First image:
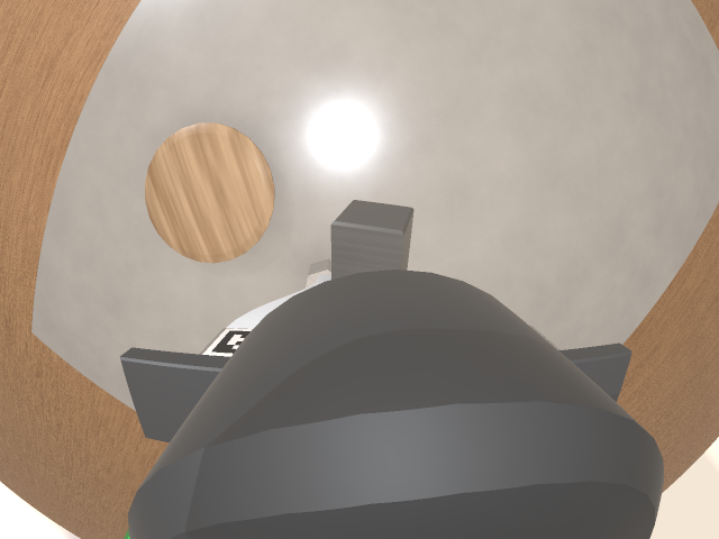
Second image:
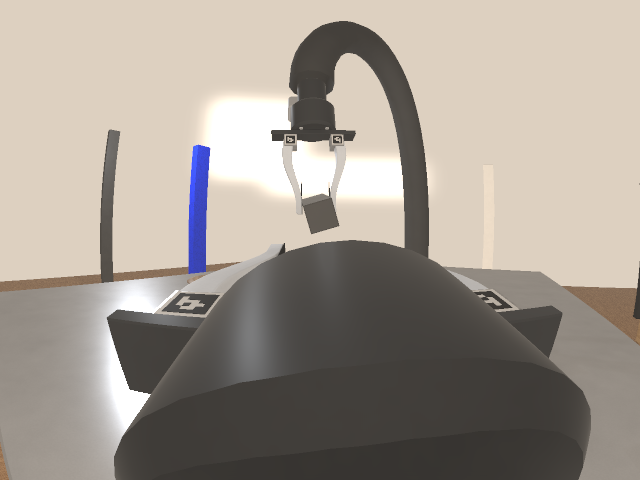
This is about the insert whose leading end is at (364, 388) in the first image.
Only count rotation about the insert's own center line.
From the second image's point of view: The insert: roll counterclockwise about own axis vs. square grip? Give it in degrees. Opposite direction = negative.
+16

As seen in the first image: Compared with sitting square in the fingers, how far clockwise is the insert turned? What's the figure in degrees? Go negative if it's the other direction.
+16

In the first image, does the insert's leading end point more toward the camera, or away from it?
Away

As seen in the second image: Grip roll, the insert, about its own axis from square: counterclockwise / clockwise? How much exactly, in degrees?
Counterclockwise, 16°

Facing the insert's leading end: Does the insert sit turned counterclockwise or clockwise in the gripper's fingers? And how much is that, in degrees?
Counterclockwise, 16°
